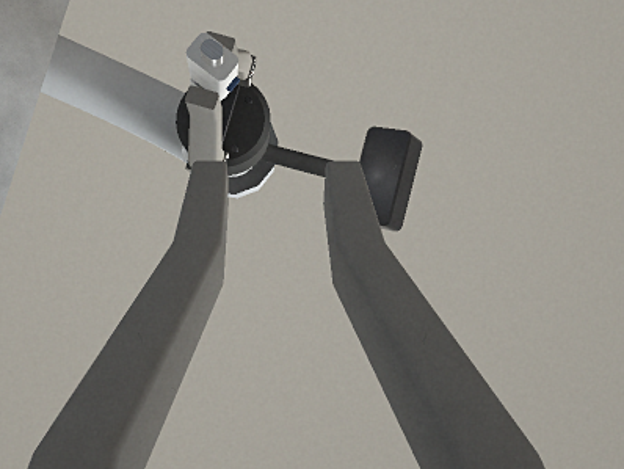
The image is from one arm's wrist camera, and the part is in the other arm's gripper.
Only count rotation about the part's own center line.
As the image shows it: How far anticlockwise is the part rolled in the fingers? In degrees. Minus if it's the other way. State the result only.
-21.6
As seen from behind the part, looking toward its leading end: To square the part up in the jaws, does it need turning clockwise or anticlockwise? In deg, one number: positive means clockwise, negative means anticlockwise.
21.6
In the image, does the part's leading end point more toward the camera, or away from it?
toward
